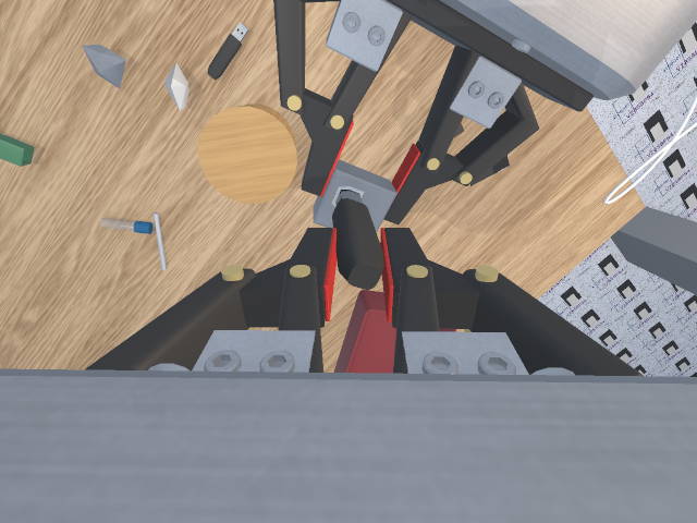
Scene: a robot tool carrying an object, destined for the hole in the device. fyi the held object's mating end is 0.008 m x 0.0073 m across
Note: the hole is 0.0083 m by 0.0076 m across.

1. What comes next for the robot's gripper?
It's lined up and straight, so guide it straight in.
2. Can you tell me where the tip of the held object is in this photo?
(347, 200)
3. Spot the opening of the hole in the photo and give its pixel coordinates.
(346, 199)
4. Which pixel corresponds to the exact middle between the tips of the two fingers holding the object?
(358, 242)
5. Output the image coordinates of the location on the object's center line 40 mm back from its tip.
(359, 256)
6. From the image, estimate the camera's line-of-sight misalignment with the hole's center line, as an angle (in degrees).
24 deg
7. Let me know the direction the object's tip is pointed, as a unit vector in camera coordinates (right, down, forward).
[-0.10, -0.52, 0.85]
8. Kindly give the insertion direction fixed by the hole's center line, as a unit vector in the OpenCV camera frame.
[-0.10, -0.52, 0.85]
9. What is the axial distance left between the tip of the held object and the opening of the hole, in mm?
1 mm
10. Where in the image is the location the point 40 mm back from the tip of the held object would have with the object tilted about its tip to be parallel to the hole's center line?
(359, 256)
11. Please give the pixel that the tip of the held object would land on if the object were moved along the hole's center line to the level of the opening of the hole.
(346, 199)
